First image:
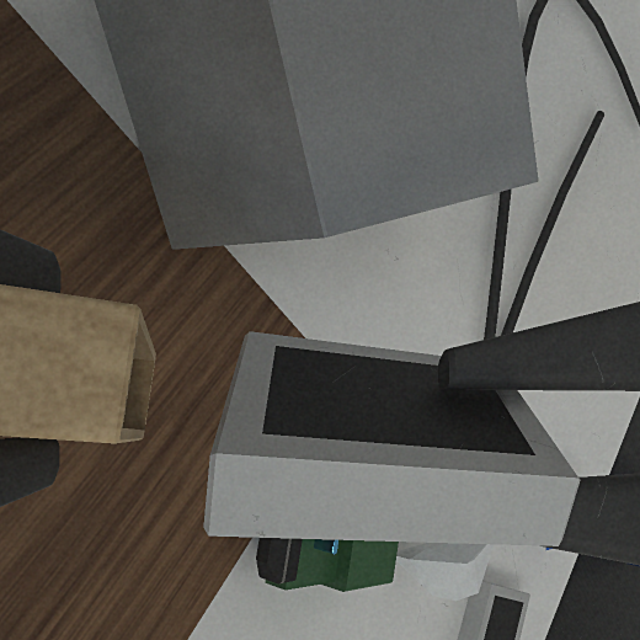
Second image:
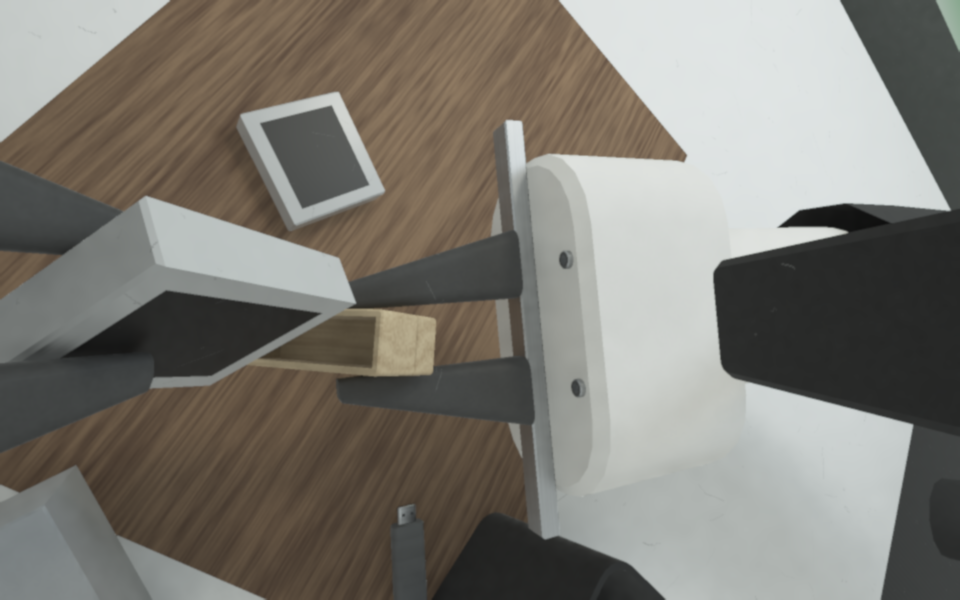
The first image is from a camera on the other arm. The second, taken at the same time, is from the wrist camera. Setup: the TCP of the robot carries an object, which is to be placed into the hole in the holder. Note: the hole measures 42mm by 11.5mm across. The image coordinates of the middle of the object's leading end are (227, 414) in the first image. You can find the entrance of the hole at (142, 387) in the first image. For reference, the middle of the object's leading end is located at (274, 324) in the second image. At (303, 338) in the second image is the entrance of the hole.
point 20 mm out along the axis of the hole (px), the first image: (294, 402)
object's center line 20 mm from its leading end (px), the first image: (371, 426)
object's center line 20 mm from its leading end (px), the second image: (197, 316)
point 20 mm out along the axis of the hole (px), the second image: (231, 333)
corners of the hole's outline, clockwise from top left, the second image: (244, 313), (376, 316), (372, 368), (239, 357)
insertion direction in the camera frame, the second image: [0.44, 0.12, 0.89]
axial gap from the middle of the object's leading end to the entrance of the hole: 11 mm
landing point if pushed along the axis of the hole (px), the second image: (310, 327)
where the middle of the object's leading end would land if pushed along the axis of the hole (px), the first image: (138, 406)

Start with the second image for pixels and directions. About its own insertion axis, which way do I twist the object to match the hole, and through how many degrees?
Clockwise, through 28.1 degrees.

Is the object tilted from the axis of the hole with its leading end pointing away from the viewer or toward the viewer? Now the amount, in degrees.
6.6 degrees away

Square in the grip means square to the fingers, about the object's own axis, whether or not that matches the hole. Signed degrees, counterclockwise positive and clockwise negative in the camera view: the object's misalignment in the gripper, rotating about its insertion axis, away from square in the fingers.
27.3°

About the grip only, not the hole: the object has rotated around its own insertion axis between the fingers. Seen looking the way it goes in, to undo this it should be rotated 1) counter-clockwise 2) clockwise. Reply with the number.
2

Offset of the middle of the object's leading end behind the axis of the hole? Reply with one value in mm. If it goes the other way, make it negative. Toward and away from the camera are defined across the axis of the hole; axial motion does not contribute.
-2

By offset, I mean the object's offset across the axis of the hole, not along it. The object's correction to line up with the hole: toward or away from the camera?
Away

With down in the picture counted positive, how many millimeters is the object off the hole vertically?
-3 mm

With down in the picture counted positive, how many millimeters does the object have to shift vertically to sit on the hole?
3 mm
